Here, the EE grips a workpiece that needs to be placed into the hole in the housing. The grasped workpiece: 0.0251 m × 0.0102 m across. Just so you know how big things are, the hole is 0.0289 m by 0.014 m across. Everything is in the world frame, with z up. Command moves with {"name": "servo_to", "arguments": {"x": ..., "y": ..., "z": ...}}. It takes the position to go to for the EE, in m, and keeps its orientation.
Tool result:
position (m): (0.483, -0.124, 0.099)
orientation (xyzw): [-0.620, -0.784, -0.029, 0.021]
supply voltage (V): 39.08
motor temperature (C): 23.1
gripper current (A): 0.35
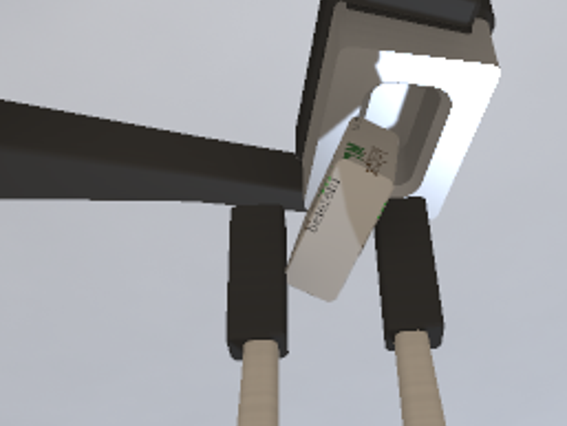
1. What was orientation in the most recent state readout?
[-0.620, -0.784, -0.029, 0.021]
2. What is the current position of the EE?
(0.483, -0.124, 0.099)
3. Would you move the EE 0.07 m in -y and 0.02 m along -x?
{"name": "servo_to", "arguments": {"x": 0.463, "y": -0.194, "z": 0.099}}
